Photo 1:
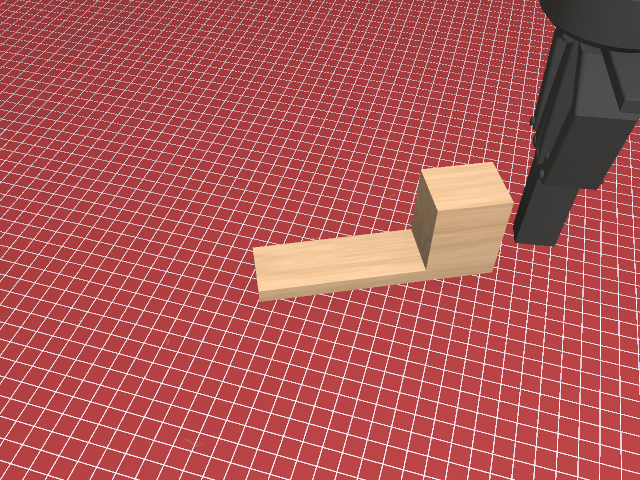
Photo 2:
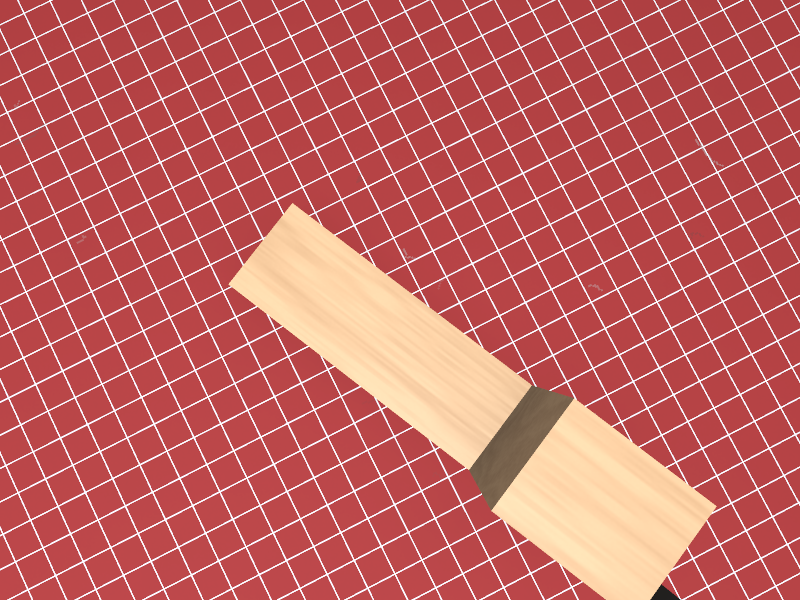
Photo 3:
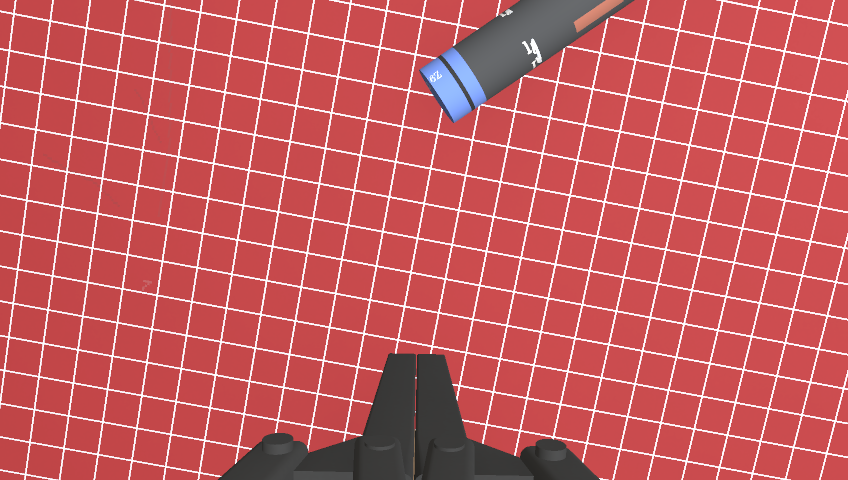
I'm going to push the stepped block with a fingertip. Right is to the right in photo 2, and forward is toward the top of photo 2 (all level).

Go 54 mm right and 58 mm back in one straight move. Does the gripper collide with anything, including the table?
No.
